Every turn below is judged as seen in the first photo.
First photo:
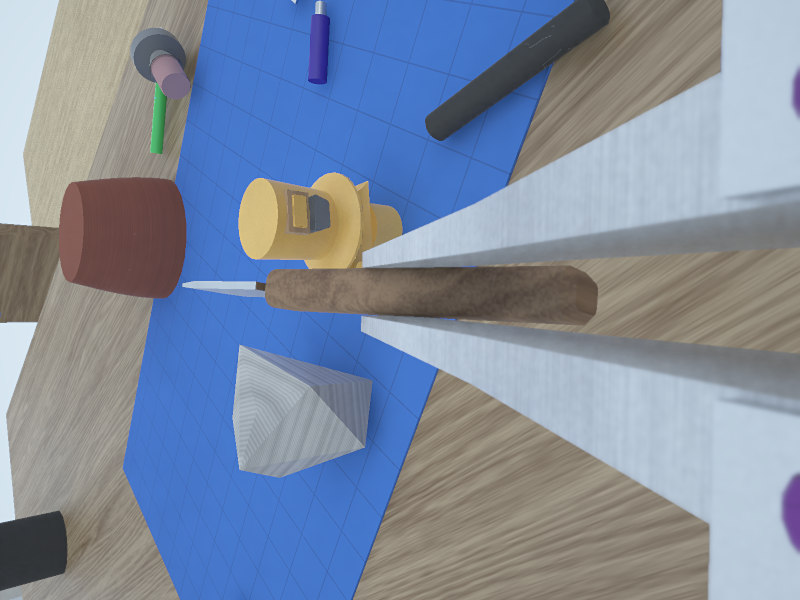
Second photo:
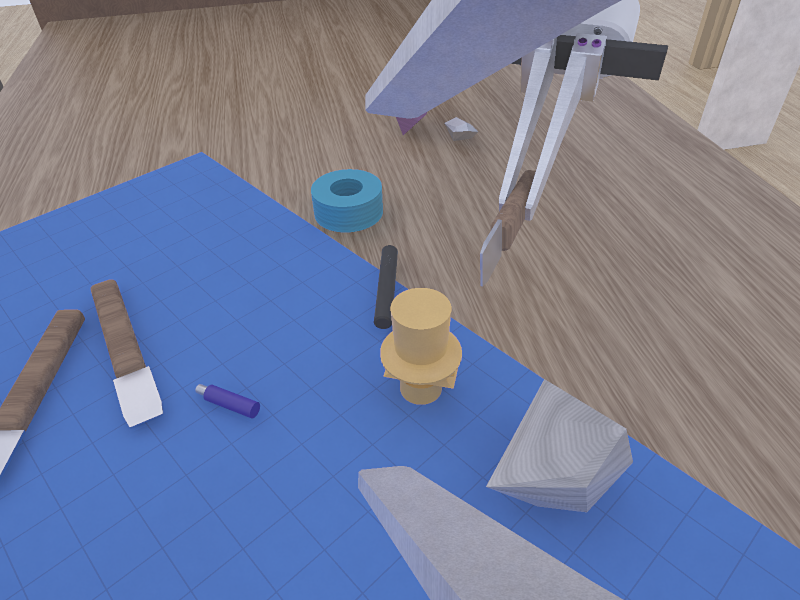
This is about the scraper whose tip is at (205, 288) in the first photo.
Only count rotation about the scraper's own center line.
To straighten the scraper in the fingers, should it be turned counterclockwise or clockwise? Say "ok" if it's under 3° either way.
Counterclockwise
